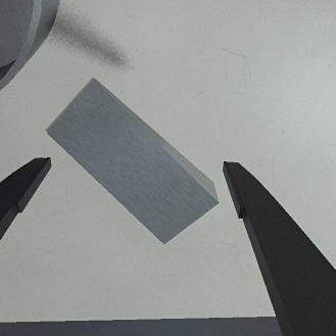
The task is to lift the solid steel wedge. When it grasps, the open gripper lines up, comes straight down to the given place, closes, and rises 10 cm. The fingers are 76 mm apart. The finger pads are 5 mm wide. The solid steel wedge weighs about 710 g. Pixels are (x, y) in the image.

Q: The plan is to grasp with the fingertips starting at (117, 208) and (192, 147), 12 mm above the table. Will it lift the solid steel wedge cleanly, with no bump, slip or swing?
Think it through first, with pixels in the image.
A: Way in: clear.
The fingers overlap it by 6 mm from their tips.
Width at the pads: 54 mm
Once gripped, the pads press on it head-on.
Weight: about 710 g
Center of mass: (148, 176), 4 mm horizontally from the middle of where it's gripped
The pads can hold that.
Answer: Yes.
